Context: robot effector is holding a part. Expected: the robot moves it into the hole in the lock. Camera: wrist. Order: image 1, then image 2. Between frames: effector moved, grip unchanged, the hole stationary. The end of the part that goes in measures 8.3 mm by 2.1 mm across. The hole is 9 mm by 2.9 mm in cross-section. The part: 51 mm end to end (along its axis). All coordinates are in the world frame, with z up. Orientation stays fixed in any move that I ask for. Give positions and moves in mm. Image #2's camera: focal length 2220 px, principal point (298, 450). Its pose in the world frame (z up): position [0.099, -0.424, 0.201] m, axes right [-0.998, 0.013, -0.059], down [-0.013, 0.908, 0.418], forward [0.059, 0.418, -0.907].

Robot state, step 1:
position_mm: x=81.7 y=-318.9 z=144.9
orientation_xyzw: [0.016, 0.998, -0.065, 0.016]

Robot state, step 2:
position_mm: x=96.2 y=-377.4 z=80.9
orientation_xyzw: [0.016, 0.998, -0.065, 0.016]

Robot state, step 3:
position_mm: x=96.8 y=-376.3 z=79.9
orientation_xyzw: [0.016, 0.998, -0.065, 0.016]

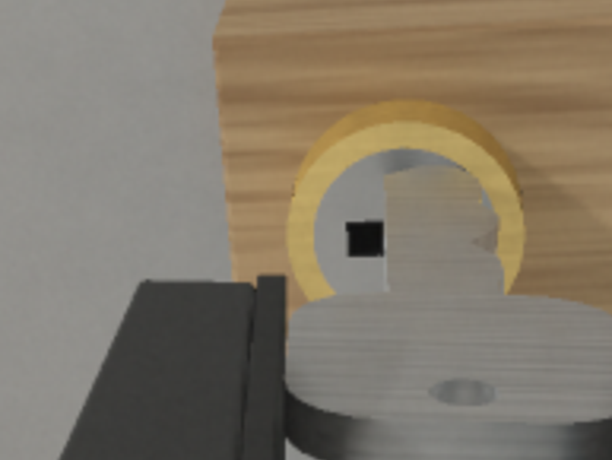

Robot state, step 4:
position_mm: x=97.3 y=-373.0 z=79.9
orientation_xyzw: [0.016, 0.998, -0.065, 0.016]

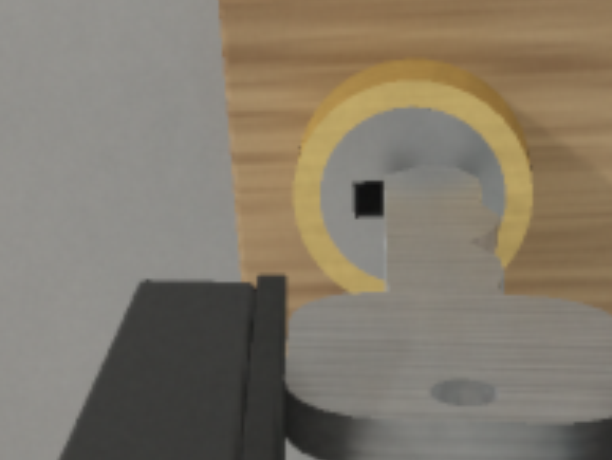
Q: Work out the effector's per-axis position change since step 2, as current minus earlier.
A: x=1.1 y=4.4 z=-1.0
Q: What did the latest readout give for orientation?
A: [0.016, 0.998, -0.065, 0.016]
